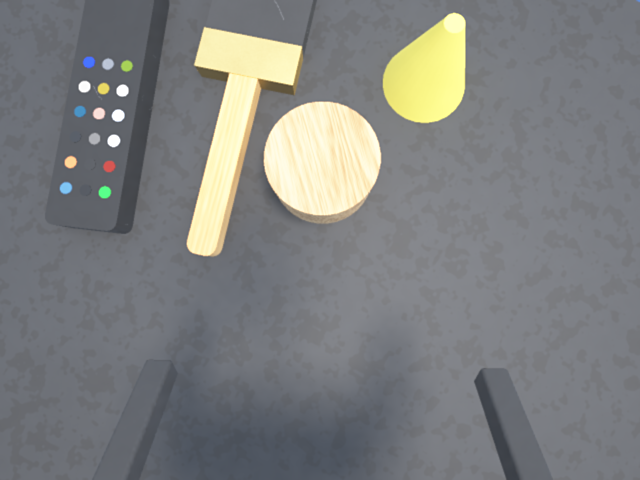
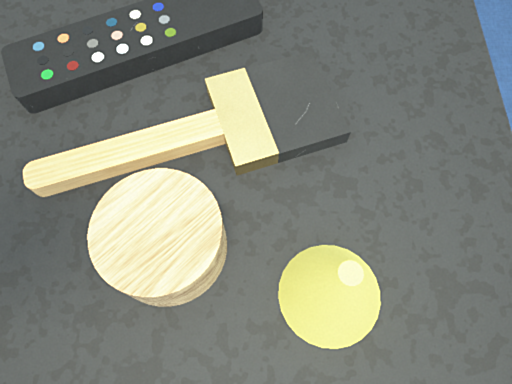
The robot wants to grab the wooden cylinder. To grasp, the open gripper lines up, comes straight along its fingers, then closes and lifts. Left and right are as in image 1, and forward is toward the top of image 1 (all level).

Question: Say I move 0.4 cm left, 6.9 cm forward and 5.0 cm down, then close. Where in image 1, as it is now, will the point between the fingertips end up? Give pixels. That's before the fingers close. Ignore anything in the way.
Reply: (316, 205)

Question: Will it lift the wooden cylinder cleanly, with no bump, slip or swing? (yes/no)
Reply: no

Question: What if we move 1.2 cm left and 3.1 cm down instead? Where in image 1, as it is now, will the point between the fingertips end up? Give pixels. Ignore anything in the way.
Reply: (297, 350)

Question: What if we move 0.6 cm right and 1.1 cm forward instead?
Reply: (340, 338)

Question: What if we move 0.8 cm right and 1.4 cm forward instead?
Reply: (346, 330)

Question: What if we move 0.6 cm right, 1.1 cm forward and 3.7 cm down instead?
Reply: (338, 323)
